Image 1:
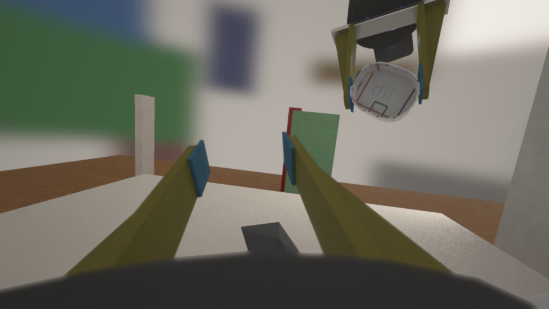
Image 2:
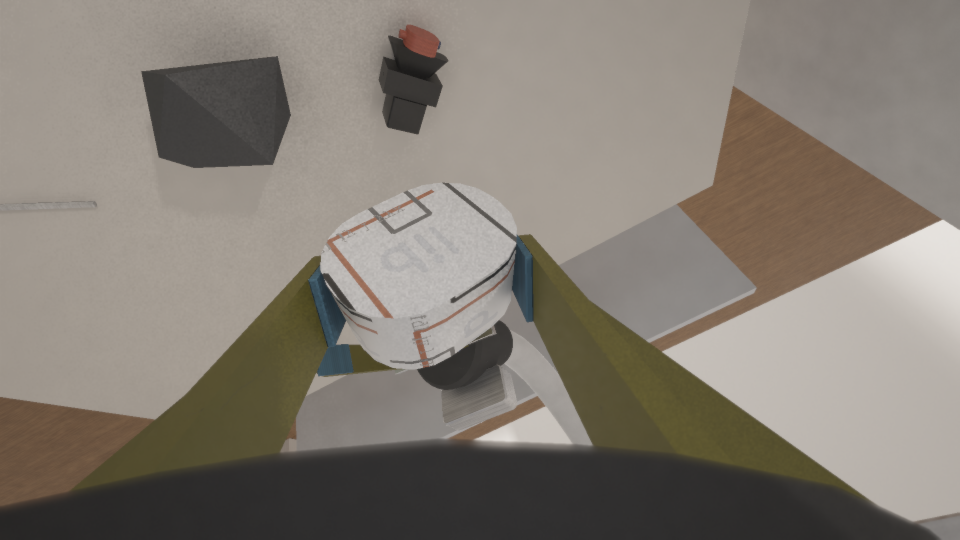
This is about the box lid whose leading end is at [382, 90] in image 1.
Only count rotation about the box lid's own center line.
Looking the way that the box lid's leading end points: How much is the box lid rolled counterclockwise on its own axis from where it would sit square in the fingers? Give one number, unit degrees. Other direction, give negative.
32
